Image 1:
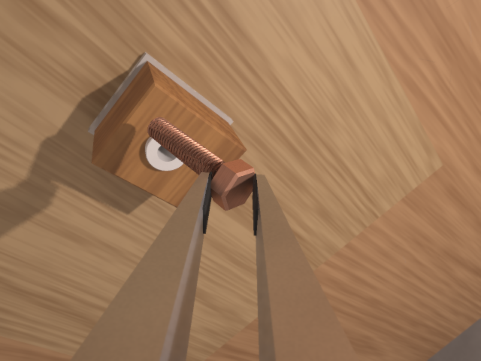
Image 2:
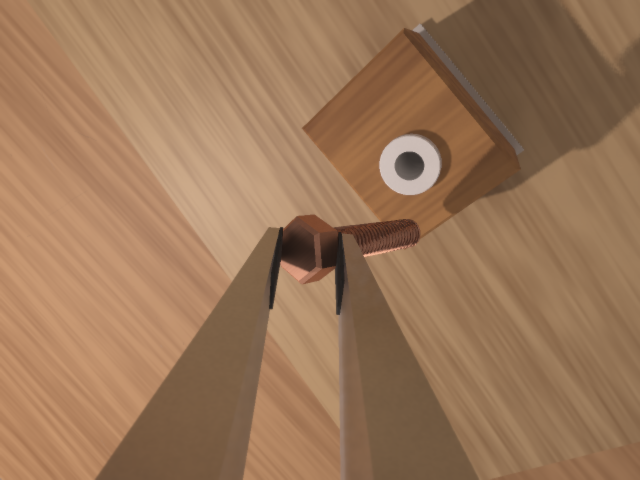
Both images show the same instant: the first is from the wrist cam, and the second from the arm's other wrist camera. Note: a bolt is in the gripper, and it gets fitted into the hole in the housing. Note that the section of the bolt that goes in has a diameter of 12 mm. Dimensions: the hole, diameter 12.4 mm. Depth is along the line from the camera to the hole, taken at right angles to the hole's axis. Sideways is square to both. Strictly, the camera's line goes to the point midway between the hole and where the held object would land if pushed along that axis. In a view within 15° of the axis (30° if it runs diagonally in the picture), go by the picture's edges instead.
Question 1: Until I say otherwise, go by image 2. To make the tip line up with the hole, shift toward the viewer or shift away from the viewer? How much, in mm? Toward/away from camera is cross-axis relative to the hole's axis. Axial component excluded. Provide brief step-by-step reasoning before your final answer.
Image 2: tip at [408, 233], hole at [409, 166]
Image 1: tip at [156, 127], hole at [167, 152]
Let g be the gap along the axis, d the offset away from image 2's camera, and s the offset to the right in image 2
s ≈ 12.8 mm
In image 2 it looks 22.0 mm out along the axis: 0.25 g + 0.96 d - 0.12 s = 22.0
In image 1 it looks -13.8 mm out along the axis: 0.48 g - 0.78 d - 0.4 s = -13.8
Solving: g = 15.3 mm, d = 20.5 mm
So: Toward, 20.5 mm

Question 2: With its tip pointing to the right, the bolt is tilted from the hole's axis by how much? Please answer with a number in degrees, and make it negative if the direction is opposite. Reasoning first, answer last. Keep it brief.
Tip at [408, 233]
50 mm back along its center line: [322, 246]
If it were straight, that would be at [384, 287]
The difference has a component of 74.7 px to the left
At about 3.16 px/mm, that's 74.7 / 3.16 = 23.6 mm
Its tail end leans asin(23.6 / 50) = 28° that way, so its tip points to the right
So: 28

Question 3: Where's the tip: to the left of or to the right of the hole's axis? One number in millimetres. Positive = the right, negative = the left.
12.8
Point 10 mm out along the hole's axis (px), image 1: [170, 160]
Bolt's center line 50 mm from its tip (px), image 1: [222, 176]
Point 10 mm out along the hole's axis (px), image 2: [405, 171]
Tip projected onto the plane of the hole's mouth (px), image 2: [414, 221]
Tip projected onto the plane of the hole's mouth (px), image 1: [153, 115]

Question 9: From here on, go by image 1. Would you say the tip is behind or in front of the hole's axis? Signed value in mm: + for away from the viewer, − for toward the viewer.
-24.1

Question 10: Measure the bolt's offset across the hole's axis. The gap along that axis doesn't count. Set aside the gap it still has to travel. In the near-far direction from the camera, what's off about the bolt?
It's too near the camera.
